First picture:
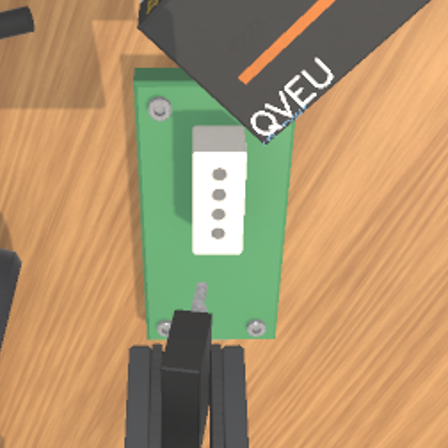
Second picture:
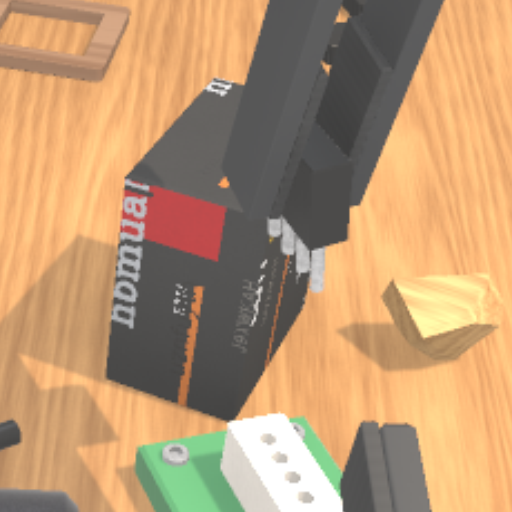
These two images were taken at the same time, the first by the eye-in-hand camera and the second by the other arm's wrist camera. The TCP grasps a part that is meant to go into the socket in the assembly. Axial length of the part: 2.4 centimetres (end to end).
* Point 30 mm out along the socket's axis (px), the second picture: (317, 329)
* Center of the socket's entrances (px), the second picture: (286, 466)
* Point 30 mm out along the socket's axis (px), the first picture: (223, 293)
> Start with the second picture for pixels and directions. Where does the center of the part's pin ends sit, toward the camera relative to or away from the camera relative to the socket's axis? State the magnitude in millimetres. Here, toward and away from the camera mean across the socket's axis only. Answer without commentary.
Away, 0.8 mm
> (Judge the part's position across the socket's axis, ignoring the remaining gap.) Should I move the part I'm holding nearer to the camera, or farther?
I should move it nearer.
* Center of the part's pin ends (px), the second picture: (295, 259)
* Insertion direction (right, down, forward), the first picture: [0.00, -0.68, 0.73]
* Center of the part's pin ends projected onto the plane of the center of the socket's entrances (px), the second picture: (255, 456)
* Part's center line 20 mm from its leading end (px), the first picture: (183, 401)
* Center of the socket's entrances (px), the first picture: (218, 205)
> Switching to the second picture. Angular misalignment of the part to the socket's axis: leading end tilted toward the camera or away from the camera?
Away
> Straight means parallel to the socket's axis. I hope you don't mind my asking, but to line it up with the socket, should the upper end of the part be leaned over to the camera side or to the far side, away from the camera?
Far side
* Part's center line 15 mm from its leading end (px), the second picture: (298, 178)
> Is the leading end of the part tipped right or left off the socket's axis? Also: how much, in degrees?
Right, 7°
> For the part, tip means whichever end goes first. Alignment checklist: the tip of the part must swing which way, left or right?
left
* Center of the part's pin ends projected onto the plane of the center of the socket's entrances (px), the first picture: (199, 191)
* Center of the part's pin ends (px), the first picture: (201, 319)
